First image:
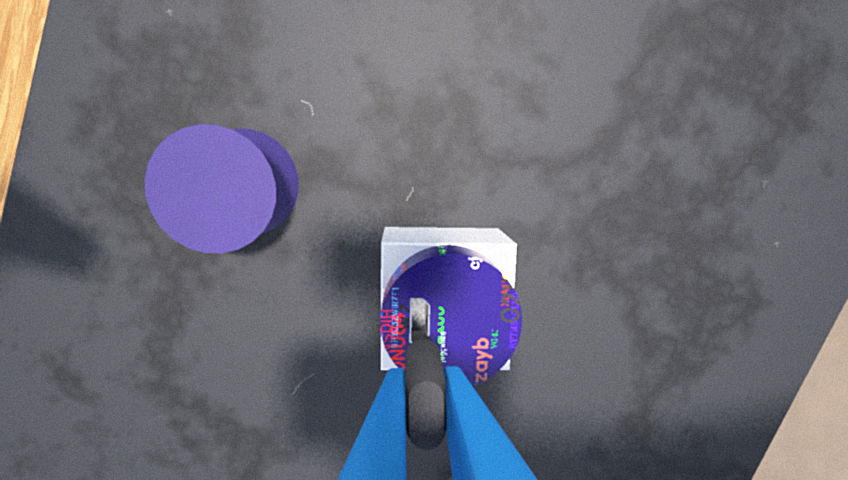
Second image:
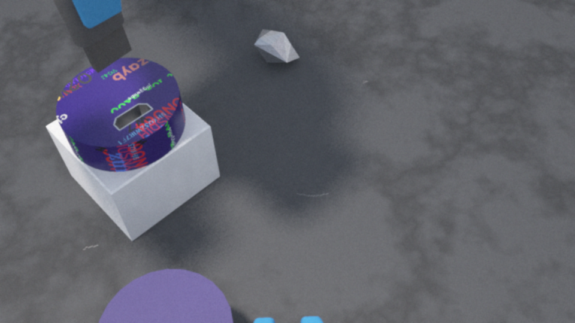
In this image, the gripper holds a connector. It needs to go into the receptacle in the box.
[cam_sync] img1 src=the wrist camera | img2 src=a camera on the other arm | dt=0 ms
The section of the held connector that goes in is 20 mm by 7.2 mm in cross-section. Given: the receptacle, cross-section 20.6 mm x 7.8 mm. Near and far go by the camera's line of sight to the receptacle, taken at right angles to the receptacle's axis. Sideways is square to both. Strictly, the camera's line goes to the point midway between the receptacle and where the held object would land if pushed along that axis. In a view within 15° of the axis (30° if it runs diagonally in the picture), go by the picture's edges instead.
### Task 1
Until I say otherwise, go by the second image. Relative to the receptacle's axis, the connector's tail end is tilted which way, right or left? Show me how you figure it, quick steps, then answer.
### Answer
Leading end at (110, 58)
10 mm back along its center line: (104, 42)
If it were straight, that would be at (105, 42)
The difference has a component of 1.2 px left
At about 2.21 px/mm, that's 1.2 / 2.21 = 0.5 mm
Its tail end leans asin(0.5 / 10) = 3° that way, so its leading end points right
=> Left
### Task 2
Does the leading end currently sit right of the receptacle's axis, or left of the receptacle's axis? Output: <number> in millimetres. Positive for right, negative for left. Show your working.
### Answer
Leading end at (110, 58), receptacle at (131, 115)
Gap along the axis ≈ 41.9 mm
Pushed straight in, it lands at (131, 116)
Its miss has a component of 1.0 px left
Scale that way ≈ 1.92 px/mm
Offset = 1.0 / 1.92 = 0.5 mm
=> -0.5
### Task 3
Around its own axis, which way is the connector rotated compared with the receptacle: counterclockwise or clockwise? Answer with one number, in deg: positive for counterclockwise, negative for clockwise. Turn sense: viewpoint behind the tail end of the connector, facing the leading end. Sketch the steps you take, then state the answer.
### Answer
Across its leading end, its midline runs from (93, 69) to (127, 46)
Matched to the receptacle, that would run from (93, 69) to (128, 47)
So it's rolled about 2° counterclockwise
=> +2
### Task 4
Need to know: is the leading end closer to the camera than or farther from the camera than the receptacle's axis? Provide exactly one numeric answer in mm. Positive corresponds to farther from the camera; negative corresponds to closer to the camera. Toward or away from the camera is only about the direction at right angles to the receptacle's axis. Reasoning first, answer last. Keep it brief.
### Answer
The second image: leading end at (110, 58), receptacle at (131, 115)
The first image: leading end at (421, 356), receptacle at (419, 320)
Let g be the gap along the axis, d the offset away from the second image's camera, and s the offset to the right in the second image
s ≈ -0.5 mm
In the second image it looks 28.7 mm out along the axis: 0.7 g + 0.71 d = 28.7
In the first image it looks -0.6 mm across the axis (right is positive): 0.89 d - 0.46 s = -0.6
Solving: g = 41.9 mm, d = -0.9 mm
=> -0.9
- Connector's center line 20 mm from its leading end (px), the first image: (423, 377)
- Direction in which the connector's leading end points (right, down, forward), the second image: [0.06, 0.57, 0.82]
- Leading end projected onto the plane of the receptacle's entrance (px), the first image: (418, 318)
